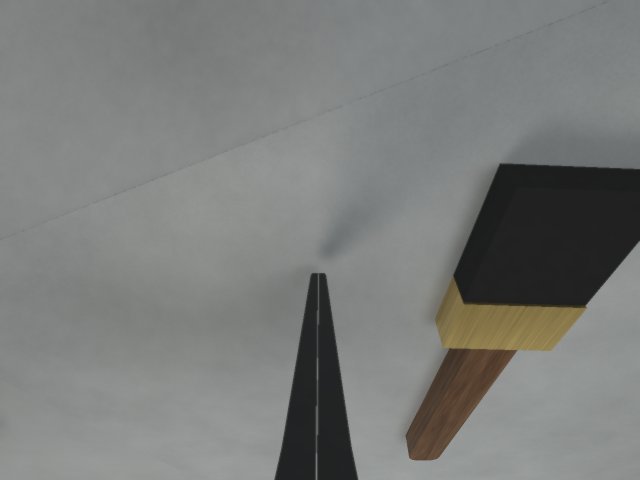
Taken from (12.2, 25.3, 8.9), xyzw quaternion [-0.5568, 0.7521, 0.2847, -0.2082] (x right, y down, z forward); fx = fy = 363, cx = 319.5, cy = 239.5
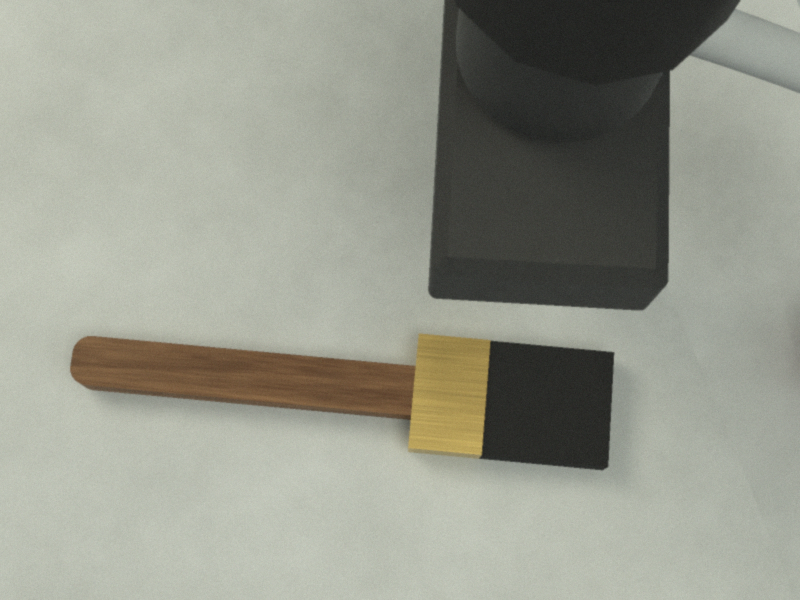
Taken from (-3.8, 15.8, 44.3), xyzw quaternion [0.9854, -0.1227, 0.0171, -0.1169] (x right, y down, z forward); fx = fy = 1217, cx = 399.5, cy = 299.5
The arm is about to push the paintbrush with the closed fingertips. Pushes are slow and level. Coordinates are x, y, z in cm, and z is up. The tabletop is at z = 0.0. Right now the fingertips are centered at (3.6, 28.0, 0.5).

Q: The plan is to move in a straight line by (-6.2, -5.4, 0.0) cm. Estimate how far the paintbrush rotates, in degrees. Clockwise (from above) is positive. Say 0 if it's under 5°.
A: 0

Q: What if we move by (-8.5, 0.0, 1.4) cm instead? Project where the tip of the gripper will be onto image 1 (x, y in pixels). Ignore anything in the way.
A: (373, 420)

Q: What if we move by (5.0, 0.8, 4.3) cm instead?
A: (178, 281)

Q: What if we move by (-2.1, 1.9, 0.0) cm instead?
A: (287, 321)

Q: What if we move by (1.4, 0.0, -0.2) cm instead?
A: (305, 243)
